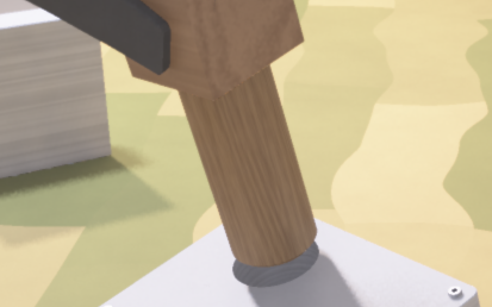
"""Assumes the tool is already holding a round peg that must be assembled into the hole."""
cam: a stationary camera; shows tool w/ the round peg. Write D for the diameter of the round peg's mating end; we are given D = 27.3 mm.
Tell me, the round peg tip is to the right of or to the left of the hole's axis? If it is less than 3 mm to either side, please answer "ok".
ok
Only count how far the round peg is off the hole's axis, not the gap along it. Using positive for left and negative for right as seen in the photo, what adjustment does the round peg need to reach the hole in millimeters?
+1.5 mm
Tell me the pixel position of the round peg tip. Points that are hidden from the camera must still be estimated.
(275, 244)
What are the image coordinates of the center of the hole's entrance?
(275, 259)
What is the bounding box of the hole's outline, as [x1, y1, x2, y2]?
[232, 233, 319, 286]
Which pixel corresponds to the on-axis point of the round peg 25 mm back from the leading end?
(255, 177)
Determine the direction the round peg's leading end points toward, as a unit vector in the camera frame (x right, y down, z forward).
[0.19, 0.79, 0.58]
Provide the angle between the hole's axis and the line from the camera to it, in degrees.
57
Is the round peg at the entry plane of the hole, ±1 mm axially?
no
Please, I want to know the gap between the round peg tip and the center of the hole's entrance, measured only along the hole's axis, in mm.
5.7
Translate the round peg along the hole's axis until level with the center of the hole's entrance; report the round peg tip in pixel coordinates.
(280, 259)
